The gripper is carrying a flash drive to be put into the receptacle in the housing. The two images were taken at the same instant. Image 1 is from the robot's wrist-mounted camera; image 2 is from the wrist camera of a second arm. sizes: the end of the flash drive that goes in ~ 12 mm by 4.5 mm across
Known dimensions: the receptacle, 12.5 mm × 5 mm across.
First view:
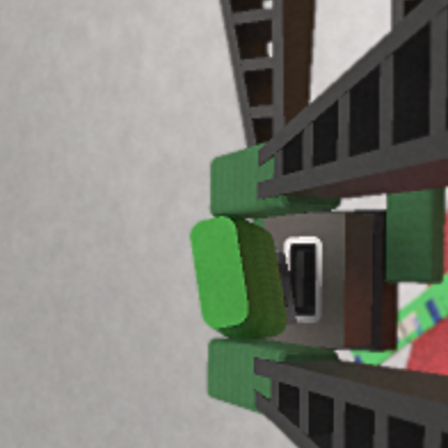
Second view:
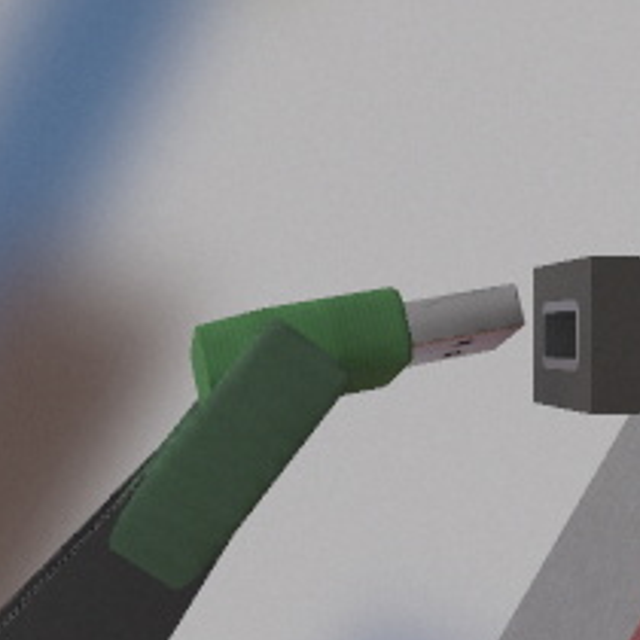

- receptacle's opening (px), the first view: [302, 279]
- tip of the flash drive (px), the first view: [278, 290]
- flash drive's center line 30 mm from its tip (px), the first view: [219, 272]
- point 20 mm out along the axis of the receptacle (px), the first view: [247, 278]
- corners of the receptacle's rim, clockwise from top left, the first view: [289, 243], [316, 243], [315, 316], [288, 315]
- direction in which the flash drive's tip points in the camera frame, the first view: [0.35, 0.09, 0.93]
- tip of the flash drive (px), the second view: [505, 317]
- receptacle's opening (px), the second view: [560, 335]
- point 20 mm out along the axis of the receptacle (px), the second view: [363, 335]
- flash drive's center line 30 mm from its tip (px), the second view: [204, 373]
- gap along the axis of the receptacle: 5 mm
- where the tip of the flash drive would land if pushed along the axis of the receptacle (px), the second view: [555, 317]
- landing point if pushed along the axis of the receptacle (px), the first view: [292, 290]
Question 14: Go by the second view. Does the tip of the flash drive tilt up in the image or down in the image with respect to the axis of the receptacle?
up
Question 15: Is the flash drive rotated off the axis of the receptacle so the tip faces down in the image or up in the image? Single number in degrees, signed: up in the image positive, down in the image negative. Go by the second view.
+10
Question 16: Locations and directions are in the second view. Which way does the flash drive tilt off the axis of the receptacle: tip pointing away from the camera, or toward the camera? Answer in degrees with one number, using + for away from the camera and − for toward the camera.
+5
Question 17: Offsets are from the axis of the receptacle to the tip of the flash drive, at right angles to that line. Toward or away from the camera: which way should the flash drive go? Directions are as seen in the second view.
Toward the camera
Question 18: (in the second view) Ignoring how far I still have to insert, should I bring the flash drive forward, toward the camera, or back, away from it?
I should bring it forward.
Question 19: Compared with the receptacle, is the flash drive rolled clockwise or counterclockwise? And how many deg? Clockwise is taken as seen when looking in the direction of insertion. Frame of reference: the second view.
counterclockwise, 12 degrees
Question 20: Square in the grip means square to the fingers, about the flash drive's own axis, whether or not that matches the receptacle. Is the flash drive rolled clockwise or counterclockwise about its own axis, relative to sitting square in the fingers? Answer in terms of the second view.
counterclockwise
